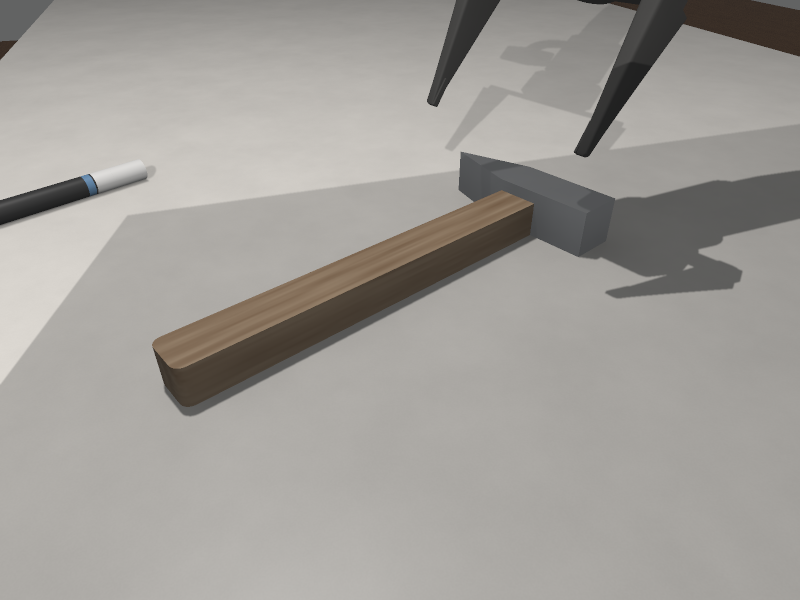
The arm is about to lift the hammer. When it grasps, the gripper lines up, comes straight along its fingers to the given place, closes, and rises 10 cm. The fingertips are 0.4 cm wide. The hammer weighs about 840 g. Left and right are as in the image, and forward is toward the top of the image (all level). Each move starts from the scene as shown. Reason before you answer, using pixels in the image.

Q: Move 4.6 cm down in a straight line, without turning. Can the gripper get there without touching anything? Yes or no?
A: Path of the gripper's tip: (498, 127) to (491, 199)
Height above the table: 8.1 cm to 3.5 cm
Nothing is in the way.
Answer: Yes

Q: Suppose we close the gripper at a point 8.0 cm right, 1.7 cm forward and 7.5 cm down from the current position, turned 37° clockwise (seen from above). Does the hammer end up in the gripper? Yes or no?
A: Open fingertips: (579, 193) and (633, 268)
Their height above the table: 0.6 cm
Way in: clear.
The fingers overlap it by 0.1 cm from their tips.
They only catch its edge, so the first finger pushes it aside.
Answer: No

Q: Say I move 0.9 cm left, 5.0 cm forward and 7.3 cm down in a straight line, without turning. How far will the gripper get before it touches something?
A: Path of the gripper's tip: (498, 127) to (467, 203)
Height above the table: 8.1 cm to 0.8 cm
After 7.4 cm, a finger hits the hammer at (551, 199).
Answer: About 7.4 cm
